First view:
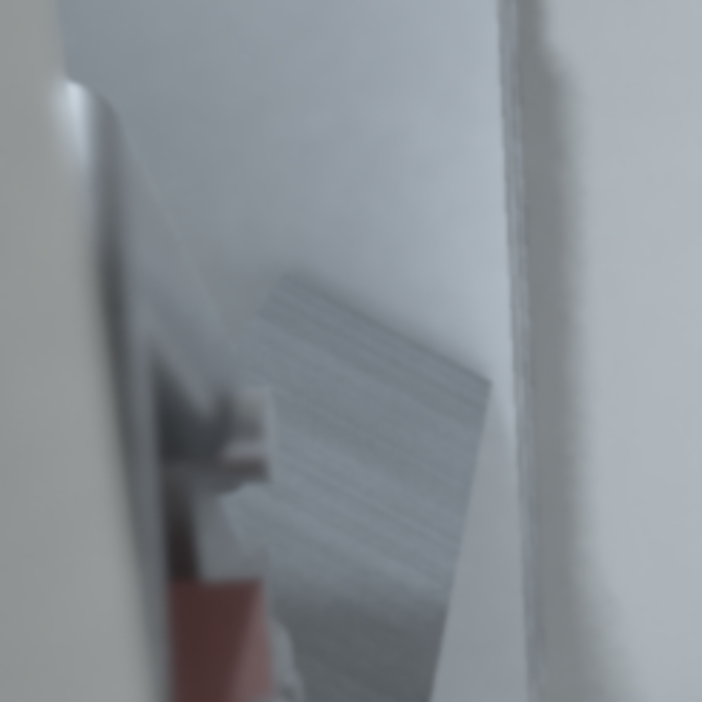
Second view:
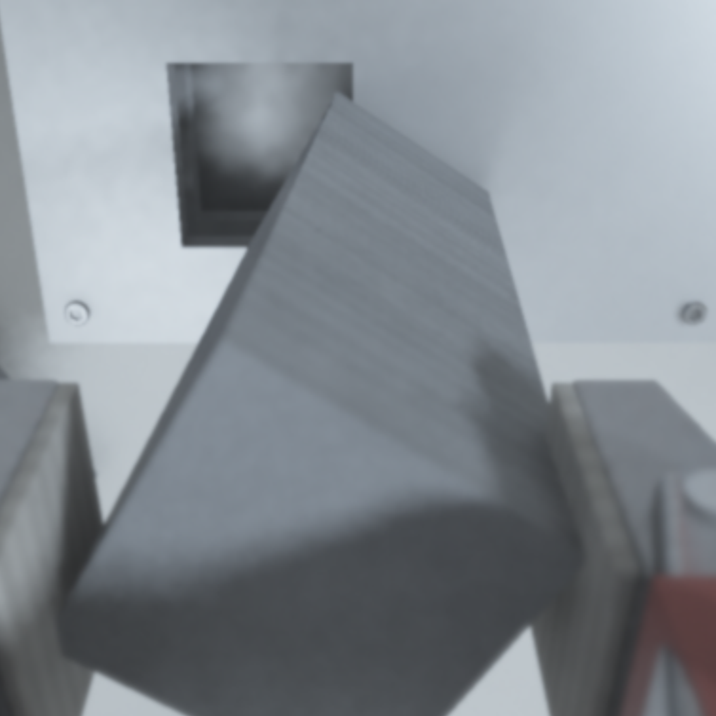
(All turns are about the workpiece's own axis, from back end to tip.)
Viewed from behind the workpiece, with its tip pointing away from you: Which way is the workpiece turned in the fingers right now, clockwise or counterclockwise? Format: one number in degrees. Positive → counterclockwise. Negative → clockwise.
-31.7
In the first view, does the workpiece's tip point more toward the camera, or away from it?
away
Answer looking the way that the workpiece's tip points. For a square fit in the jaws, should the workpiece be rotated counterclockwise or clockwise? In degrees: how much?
31.7° counterclockwise
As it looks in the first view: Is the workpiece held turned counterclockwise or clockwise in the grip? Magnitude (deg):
31.7° clockwise
